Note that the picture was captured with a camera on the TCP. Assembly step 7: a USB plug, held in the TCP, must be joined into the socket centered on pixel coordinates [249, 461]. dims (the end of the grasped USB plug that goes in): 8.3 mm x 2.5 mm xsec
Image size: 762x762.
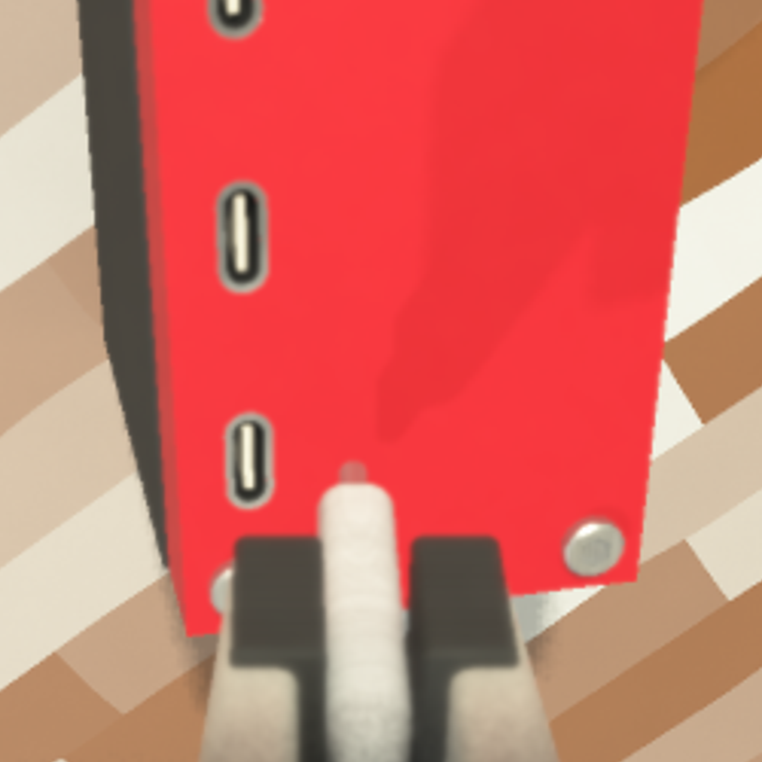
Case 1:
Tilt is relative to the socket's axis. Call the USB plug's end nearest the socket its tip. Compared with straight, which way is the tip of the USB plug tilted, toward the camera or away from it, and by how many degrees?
Away from the camera, 5°

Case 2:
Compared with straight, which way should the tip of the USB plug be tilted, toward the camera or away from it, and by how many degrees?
Toward the camera, 5°

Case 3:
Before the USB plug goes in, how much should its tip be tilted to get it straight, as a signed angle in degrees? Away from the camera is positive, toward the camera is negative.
-5°

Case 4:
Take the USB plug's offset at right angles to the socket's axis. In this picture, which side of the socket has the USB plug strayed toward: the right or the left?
It has strayed toward the right.

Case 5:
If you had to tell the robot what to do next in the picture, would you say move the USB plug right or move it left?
I'd say move it left.

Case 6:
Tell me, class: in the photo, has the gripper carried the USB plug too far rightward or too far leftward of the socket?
It has carried it too far rightward.

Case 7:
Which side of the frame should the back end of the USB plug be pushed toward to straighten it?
Right

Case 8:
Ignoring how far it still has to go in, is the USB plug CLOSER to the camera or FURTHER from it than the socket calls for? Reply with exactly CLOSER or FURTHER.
FURTHER
